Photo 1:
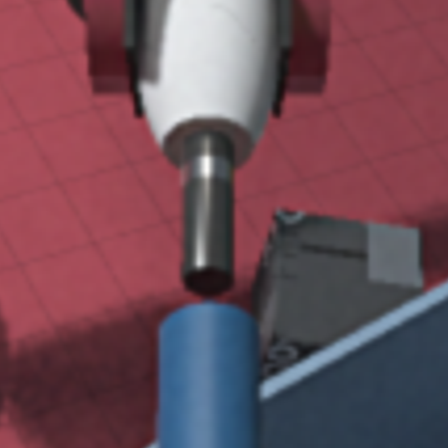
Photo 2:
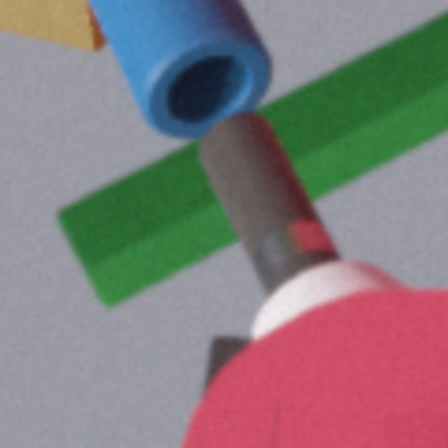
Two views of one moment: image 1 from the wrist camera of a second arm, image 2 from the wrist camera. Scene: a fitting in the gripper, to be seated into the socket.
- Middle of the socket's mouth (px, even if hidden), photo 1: [210, 329]
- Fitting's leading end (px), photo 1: [208, 282]
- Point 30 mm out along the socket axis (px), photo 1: [210, 51]
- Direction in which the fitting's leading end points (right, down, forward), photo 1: [0.00, 0.84, -0.54]
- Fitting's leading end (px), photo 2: [235, 140]
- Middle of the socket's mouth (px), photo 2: [209, 90]
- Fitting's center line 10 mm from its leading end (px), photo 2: [296, 260]
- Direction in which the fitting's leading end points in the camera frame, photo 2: [-0.43, -0.56, 0.71]
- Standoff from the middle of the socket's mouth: 4.6 mm
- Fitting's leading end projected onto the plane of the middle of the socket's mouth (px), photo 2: [208, 88]
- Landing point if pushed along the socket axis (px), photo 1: [208, 329]
